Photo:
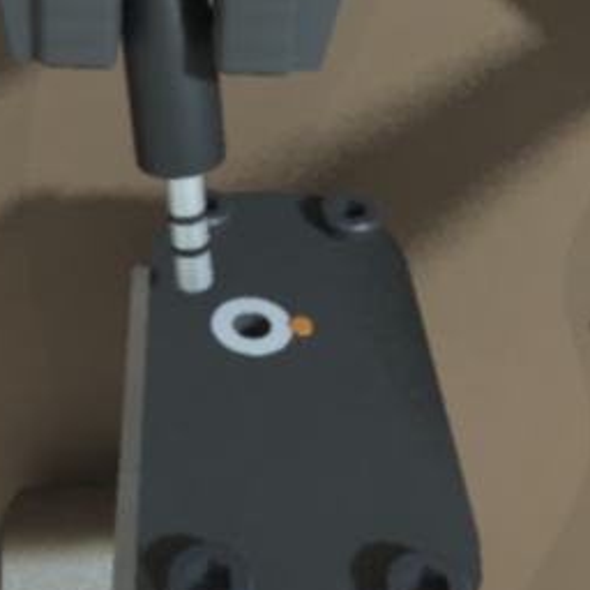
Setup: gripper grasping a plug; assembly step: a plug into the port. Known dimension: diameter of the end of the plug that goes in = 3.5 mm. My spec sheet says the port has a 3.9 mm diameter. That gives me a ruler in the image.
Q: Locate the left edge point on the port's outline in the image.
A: (232, 323)
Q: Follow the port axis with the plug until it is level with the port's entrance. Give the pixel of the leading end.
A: (192, 316)
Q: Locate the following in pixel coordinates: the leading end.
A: (194, 285)
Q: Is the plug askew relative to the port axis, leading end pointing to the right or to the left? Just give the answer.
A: Right
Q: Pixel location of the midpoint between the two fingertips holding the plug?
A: (166, 36)
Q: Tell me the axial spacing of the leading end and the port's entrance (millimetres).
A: 3.9 mm
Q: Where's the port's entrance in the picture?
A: (252, 325)
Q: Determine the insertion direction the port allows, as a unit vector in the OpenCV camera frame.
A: [-0.04, 0.88, 0.47]
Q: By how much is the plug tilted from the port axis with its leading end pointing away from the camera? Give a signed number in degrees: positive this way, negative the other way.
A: -5
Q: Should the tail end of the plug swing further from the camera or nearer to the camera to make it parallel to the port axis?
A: Nearer
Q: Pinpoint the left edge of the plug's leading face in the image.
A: (182, 285)
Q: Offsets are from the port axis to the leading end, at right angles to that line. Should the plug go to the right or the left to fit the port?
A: It should go to the right.
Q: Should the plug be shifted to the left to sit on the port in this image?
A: No
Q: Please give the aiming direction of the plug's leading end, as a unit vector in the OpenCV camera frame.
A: [0.10, 0.92, 0.37]
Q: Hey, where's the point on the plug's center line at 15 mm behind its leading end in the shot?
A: (180, 147)
